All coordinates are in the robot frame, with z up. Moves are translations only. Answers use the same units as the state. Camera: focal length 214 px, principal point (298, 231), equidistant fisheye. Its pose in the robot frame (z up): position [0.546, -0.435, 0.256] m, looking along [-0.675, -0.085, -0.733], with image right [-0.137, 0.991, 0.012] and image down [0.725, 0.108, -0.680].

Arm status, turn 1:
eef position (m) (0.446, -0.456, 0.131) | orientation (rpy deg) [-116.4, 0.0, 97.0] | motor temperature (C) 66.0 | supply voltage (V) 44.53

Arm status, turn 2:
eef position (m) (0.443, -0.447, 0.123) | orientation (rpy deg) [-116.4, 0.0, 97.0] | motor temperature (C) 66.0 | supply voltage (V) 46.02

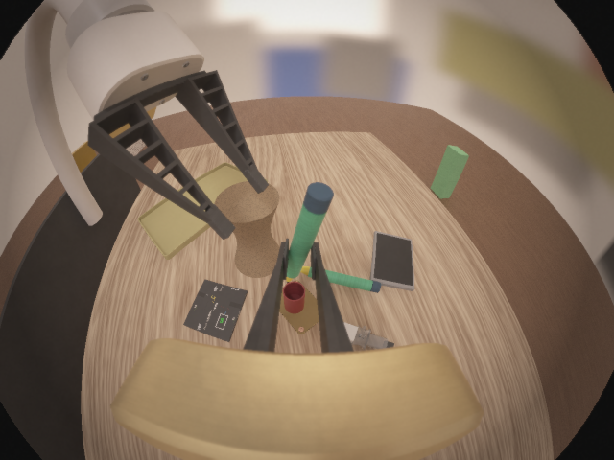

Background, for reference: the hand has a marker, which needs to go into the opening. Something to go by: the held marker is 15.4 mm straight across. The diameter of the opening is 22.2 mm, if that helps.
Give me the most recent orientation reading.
[-116.4, 0.0, 97.0]
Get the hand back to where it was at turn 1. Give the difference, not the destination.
(0.003, -0.009, 0.008)
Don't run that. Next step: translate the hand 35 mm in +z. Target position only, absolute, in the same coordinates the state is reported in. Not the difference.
(0.443, -0.447, 0.158)
